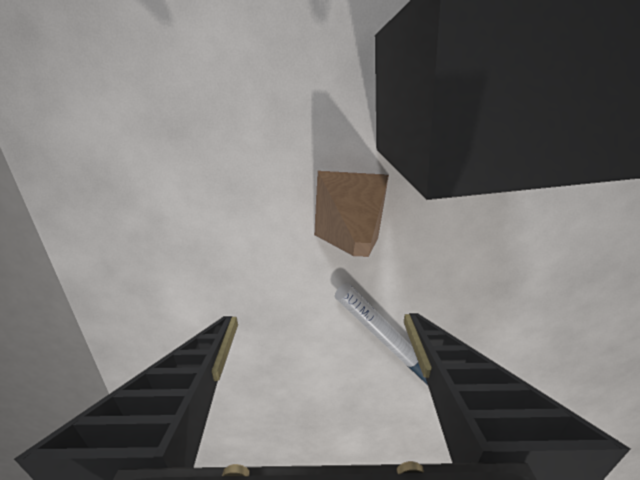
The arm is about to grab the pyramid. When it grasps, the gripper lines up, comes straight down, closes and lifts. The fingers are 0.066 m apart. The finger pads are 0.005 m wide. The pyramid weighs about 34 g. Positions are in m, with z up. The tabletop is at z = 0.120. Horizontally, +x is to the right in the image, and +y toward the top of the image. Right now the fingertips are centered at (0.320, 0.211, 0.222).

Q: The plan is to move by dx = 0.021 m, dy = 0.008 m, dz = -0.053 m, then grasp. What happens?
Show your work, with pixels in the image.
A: Open fingertips: (298, 240) and (418, 238)
Their height above the table: 0.048 m
Way in: clear.
The fingers overlap it by 0.013 m from their tips.
Width at the pads: 0.016 m
Once gripped, the pads press on it about 20° from head-on.
Weight: about 34 g
Center of mass: (352, 216), 0.001 m horizontally from the middle of where it's gripped
The pads can hold that.
Answer: It's held firmly, and lifts cleanly.
